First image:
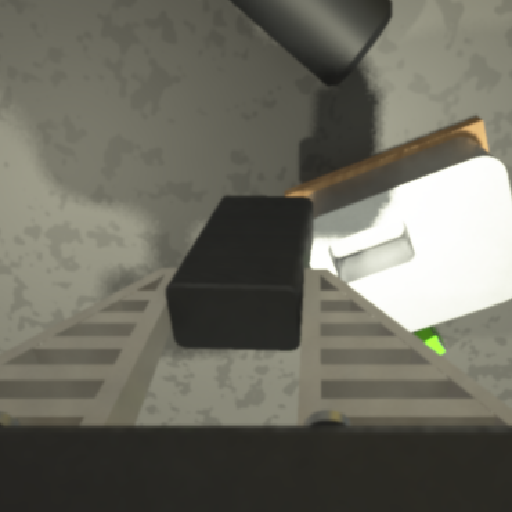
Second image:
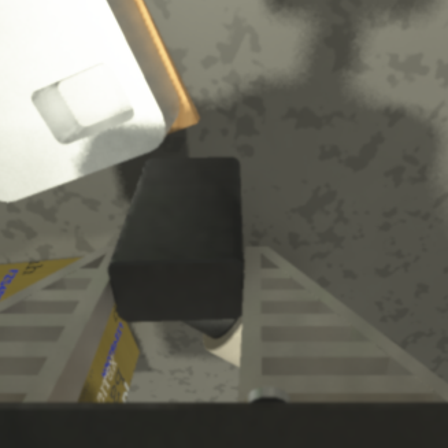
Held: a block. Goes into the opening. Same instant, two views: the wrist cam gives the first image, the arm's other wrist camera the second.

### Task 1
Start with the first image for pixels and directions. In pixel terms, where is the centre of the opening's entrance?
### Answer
(371, 252)
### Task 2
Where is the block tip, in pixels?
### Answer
(268, 221)
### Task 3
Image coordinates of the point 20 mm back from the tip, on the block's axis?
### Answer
(256, 254)
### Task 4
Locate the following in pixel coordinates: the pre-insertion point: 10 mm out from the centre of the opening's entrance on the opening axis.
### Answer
(376, 268)
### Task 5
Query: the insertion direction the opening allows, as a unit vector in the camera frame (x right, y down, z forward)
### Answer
[-0.05, -0.52, 0.85]
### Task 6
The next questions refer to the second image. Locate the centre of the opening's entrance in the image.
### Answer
(82, 105)
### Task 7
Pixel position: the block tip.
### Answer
(194, 182)
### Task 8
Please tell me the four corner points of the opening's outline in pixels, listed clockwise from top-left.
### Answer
(26, 94), (108, 59), (138, 117), (60, 147)
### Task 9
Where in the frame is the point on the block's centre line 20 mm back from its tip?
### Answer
(189, 220)
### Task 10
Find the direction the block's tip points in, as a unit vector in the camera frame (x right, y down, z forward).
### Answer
[-0.05, -0.58, 0.81]
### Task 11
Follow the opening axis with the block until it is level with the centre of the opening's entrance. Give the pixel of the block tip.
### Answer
(201, 165)
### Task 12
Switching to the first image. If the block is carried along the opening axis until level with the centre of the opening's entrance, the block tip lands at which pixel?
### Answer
(269, 205)
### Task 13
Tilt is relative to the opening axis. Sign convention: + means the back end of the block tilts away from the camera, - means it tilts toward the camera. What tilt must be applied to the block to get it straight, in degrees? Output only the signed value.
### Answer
+2
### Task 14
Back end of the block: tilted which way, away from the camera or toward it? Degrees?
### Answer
Toward the camera, 2°
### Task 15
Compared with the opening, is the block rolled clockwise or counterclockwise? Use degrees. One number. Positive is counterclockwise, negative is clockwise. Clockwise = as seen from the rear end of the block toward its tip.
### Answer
-21
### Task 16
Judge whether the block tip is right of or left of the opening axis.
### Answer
left
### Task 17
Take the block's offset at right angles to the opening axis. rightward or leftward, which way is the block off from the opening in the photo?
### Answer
leftward
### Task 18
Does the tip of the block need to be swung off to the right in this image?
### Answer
No.
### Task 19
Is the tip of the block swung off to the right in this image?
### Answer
Yes.
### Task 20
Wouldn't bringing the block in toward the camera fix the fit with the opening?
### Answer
No
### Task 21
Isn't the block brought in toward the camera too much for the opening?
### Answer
Yes
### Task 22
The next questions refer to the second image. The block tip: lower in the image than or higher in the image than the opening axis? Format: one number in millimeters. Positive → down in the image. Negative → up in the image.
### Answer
+17
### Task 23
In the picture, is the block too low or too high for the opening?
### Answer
It's too low in the picture.
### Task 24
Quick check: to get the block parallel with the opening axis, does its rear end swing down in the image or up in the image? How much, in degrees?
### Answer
1° up
